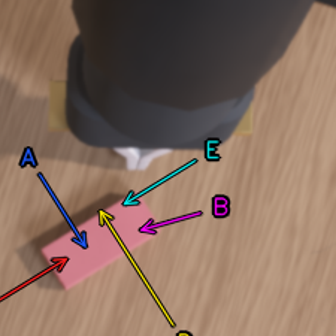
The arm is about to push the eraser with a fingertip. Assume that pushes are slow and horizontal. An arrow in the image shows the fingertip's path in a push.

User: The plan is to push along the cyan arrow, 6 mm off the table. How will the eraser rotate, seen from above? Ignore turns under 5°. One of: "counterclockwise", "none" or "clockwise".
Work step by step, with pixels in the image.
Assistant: The push goes from [195, 160] to [124, 203].
In the image, it goes mostly left.
The center of mass is at [100, 241].
The push's line passes above the center of mass.
Pushing left, above the center of mass, turns it counterclockwise.
Answer: counterclockwise
